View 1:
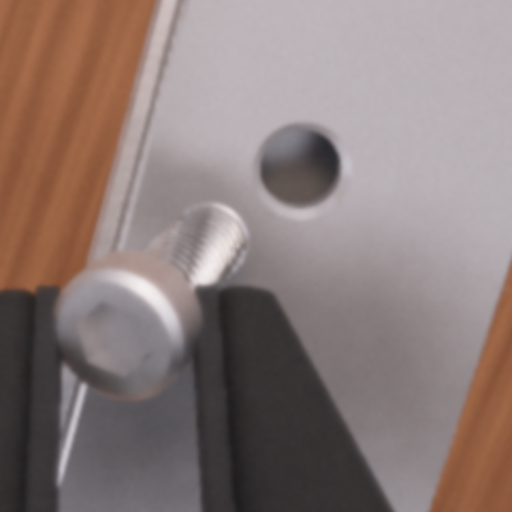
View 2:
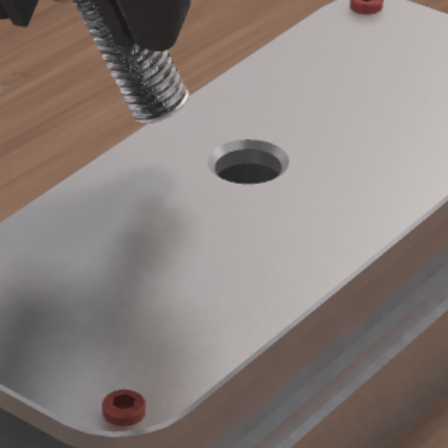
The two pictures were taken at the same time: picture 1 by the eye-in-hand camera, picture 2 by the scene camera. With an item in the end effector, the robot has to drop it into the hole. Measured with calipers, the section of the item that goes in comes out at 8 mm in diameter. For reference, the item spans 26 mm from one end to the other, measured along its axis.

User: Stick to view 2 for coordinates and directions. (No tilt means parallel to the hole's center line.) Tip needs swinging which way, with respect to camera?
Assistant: Away from the camera.
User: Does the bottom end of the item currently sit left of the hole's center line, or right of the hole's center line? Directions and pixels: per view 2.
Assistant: left
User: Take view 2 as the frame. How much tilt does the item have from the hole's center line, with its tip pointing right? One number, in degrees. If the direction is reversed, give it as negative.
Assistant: 24
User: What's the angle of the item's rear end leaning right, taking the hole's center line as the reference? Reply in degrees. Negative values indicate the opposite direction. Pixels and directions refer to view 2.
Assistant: -24
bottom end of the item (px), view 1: [214, 237]
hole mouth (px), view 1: [302, 171]
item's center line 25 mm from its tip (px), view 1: [117, 335]
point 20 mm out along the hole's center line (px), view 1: [328, 217]
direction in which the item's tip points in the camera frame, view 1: [0.38, -0.30, 0.88]
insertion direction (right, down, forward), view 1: [-0.01, -0.22, 0.98]
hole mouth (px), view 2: [248, 161]
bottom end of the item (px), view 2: [162, 107]
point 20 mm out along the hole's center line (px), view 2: [250, 27]
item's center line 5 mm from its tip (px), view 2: [146, 75]
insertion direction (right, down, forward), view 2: [0.05, 0.77, 0.64]
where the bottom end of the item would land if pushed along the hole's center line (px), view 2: [163, 164]
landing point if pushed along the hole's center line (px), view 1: [208, 215]
